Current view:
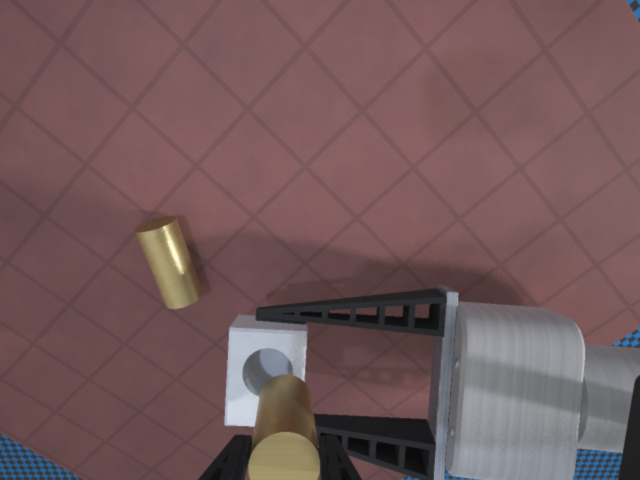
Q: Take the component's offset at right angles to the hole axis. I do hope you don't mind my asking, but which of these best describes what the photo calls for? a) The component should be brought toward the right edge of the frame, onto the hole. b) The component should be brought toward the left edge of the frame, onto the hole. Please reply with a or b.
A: b

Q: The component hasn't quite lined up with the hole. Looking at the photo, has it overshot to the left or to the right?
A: It has overshot to the right.

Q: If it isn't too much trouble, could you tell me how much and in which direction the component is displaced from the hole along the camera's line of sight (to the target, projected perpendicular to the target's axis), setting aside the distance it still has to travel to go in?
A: 5.6 mm away from the camera

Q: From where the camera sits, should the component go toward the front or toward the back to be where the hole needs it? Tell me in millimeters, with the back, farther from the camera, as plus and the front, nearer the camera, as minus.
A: -5.6 mm

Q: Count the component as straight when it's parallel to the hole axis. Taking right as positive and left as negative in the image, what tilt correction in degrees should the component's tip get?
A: 3°

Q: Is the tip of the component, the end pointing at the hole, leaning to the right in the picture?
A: No
